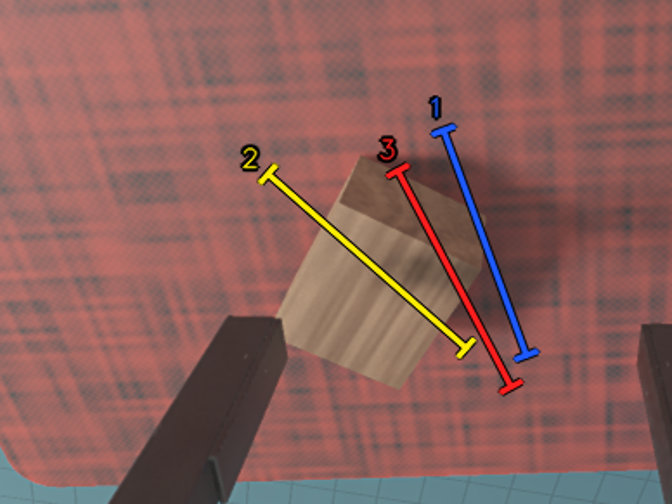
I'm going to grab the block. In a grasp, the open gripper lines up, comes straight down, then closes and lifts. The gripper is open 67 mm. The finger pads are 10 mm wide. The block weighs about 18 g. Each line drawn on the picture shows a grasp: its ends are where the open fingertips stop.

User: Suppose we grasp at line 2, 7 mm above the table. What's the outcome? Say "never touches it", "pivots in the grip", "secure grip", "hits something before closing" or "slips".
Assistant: secure grip
